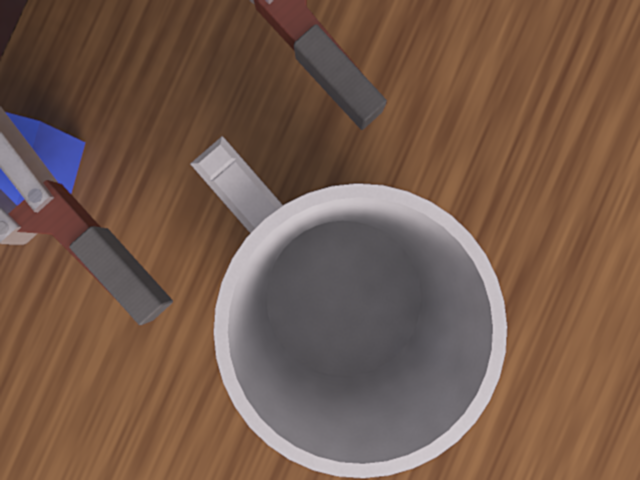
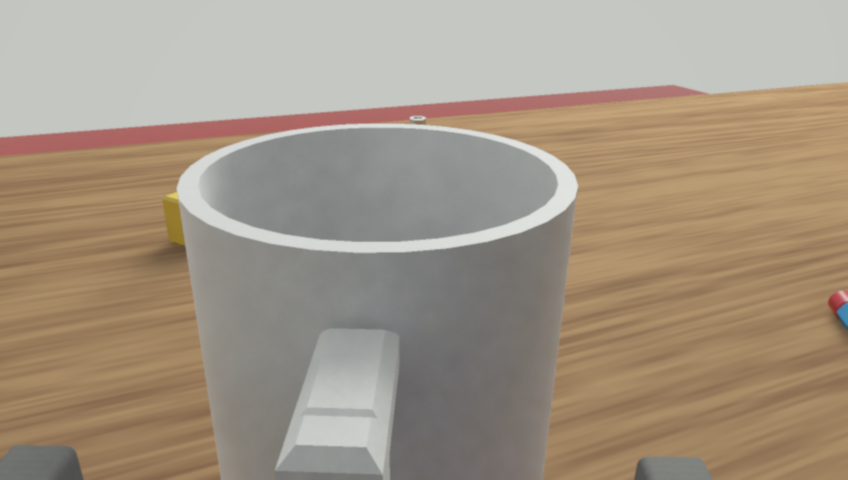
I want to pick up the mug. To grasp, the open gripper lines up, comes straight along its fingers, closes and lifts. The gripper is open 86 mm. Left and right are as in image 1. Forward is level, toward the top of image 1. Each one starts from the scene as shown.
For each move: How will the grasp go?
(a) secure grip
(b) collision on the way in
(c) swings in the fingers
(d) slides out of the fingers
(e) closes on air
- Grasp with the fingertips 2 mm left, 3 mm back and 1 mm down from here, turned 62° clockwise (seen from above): b
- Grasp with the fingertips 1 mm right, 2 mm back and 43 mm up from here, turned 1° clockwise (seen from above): e
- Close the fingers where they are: a
